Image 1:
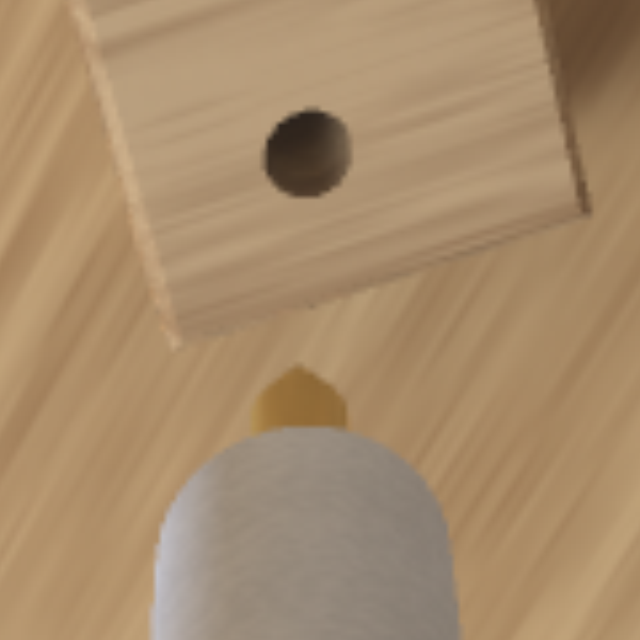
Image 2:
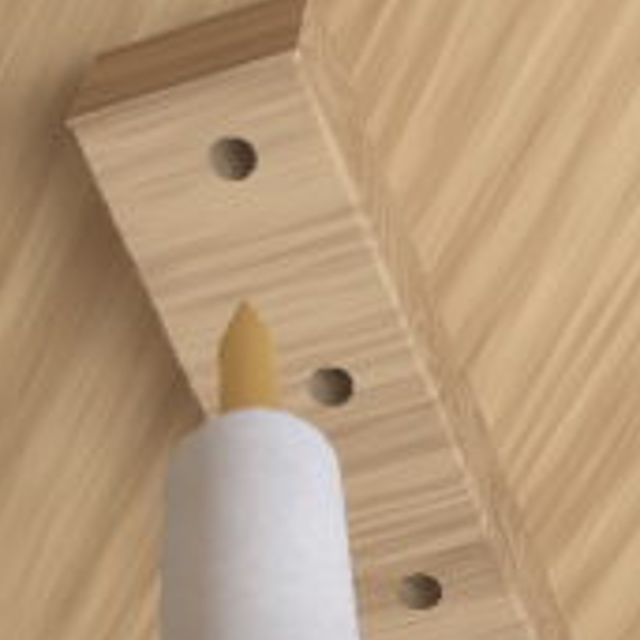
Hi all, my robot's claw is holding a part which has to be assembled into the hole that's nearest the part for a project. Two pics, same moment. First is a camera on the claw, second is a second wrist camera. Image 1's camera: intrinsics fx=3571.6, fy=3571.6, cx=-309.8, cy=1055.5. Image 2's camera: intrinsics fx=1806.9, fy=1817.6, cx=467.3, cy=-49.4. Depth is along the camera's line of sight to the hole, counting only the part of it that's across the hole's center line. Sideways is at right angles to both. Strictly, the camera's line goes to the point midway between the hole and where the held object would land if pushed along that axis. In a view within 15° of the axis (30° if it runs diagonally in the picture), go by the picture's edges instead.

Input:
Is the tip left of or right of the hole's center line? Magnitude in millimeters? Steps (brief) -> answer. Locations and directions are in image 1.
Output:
Tip at (297, 371), hole at (308, 154)
Gap along the axis ≈ 32.1 mm
Pushed straight in, it lands at (219, 191)
Its miss has a component of 96.2 px left
Scale that way ≈ 17.17 px/mm
Offset = 96.2 / 17.17 = 5.6 mm
=> 5.6 mm left
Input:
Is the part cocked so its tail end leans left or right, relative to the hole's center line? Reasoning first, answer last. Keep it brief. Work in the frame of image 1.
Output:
Tip at (297, 371)
30 mm back along its center line: (303, 597)
If it were straight, that would be at (395, 596)
The difference has a component of 82.9 px left
At about 22.61 px/mm, that's 82.9 / 22.61 = 3.7 mm
Its tail end leans asin(3.7 / 30) = 7° that way, so its tip points right
=> left
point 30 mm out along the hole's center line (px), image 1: (393, 317)
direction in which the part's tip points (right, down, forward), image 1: [0.14, -0.50, 0.85]
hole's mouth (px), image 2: (232, 159)
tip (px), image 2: (245, 303)
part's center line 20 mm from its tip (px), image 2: (250, 436)
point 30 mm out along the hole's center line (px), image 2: (192, 312)
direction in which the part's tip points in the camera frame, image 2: [-0.14, -0.35, 0.93]
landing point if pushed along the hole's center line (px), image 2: (279, 139)
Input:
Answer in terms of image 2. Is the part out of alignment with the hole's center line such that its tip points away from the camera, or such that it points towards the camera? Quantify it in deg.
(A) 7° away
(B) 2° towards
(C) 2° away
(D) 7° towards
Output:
C
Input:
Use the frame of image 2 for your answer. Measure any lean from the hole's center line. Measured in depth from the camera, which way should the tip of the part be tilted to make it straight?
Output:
Toward the camera
